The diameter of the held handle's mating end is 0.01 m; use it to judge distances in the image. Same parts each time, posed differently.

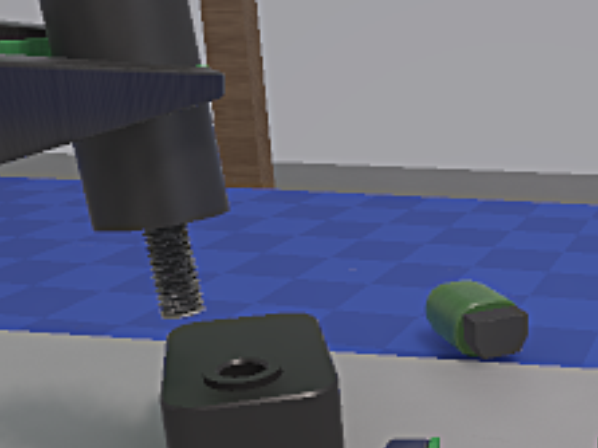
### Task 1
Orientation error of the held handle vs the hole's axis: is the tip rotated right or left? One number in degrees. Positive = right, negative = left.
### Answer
+4.1
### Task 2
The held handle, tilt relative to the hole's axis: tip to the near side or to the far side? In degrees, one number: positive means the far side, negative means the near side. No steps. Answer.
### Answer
-5.1
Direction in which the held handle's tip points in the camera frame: [0.10, 0.95, 0.29]
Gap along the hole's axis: 17.5 mm

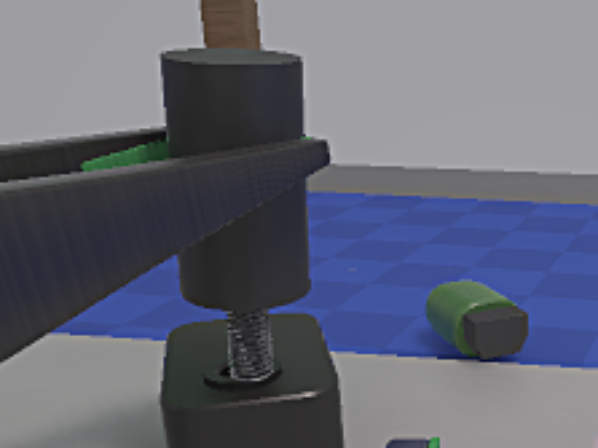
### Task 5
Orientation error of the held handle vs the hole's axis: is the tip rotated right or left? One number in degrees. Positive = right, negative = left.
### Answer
-2.7
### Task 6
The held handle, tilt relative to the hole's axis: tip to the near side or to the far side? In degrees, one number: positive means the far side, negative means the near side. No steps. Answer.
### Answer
+3.5
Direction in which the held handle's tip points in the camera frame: [-0.06, 0.92, 0.38]
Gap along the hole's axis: 0.5 mm

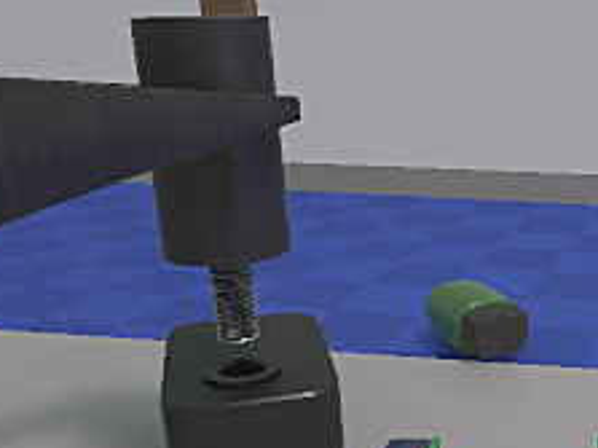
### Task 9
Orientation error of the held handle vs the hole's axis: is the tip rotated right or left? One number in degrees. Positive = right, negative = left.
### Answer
0.0
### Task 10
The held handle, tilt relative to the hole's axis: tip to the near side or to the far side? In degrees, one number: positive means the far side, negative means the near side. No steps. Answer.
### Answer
0.0
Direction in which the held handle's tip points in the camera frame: [0.01, 0.94, 0.34]
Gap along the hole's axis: 7.8 mm

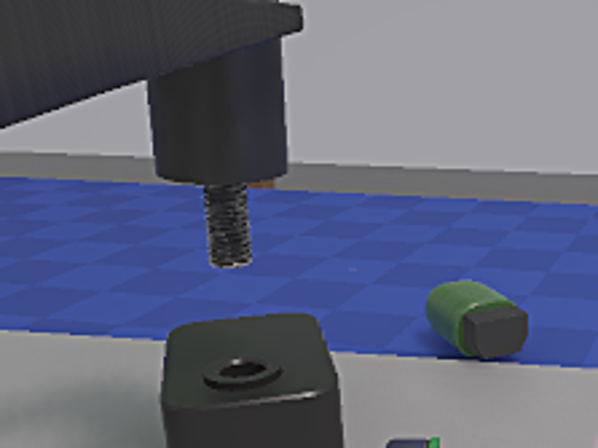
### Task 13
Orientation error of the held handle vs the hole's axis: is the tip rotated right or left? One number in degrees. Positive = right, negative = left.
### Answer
-1.9
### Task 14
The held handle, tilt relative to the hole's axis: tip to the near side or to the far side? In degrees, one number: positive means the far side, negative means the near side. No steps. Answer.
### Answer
+2.4
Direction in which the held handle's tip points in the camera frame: [-0.04, 0.93, 0.37]
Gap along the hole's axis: 26.3 mm

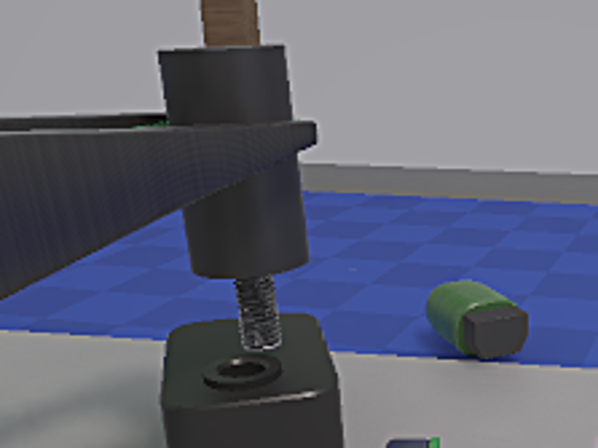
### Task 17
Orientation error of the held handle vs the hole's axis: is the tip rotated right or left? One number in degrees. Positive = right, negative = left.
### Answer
+1.3
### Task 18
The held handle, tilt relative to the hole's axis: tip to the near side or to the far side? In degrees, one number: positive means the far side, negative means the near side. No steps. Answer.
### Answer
-1.5
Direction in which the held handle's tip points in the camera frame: [0.04, 0.94, 0.33]
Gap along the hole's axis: 0.9 mm

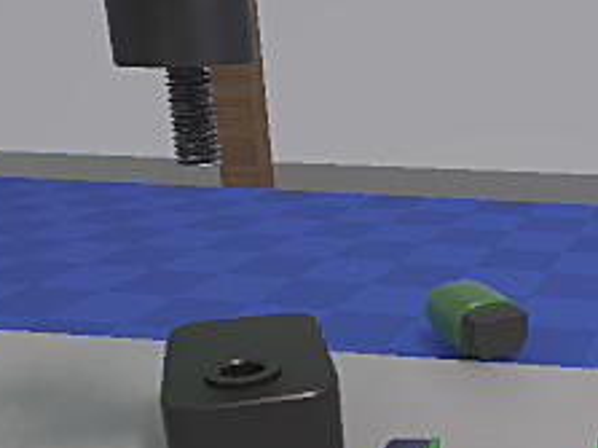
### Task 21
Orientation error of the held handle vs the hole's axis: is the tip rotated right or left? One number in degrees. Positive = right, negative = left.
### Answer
0.0
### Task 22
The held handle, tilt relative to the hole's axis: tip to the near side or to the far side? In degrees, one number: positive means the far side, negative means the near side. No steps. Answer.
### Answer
0.0
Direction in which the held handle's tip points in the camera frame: [0.01, 0.94, 0.34]
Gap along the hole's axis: 49.7 mm

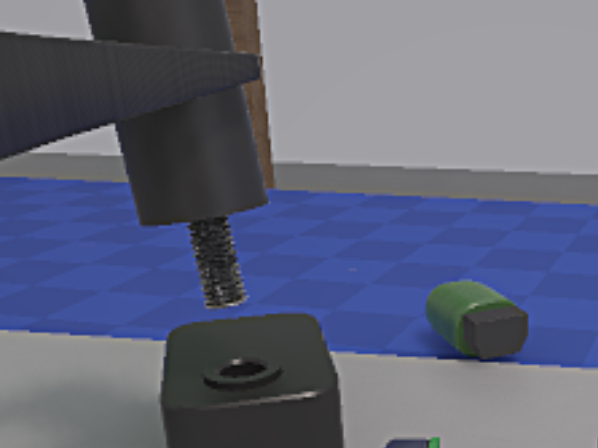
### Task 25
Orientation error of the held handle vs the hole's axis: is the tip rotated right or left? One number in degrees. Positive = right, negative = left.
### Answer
+5.9
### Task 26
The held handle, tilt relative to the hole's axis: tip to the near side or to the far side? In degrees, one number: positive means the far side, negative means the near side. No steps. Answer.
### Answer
-6.5
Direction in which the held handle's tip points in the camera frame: [0.14, 0.95, 0.27]
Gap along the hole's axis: 16.9 mm

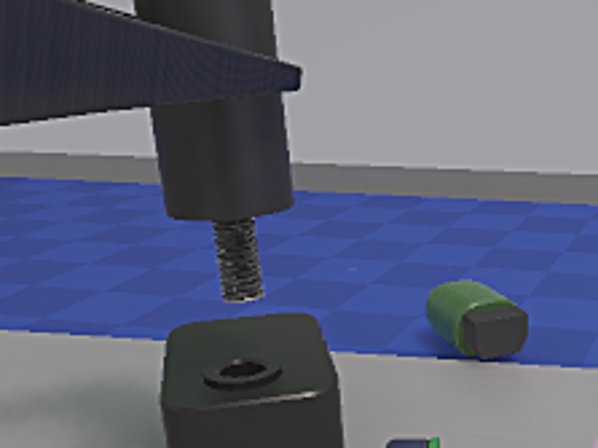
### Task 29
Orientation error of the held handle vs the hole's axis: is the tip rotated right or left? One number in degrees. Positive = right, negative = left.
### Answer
+1.0
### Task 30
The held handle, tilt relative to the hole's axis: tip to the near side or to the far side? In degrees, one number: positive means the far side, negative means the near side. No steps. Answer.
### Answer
-1.5
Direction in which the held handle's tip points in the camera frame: [0.03, 0.94, 0.33]
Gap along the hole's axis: 17.3 mm
